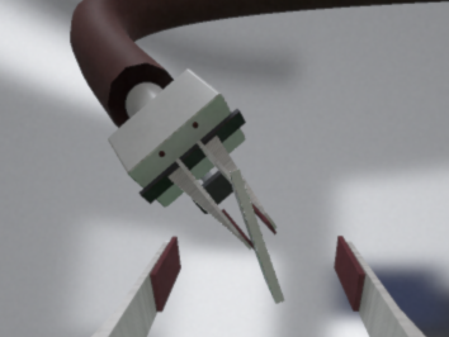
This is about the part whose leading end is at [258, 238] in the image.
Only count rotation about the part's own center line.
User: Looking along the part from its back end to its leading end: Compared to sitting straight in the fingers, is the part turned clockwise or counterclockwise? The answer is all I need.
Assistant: counterclockwise
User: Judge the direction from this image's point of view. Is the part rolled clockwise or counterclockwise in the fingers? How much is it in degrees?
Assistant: clockwise, 21 degrees
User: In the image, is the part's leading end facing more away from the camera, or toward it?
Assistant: toward
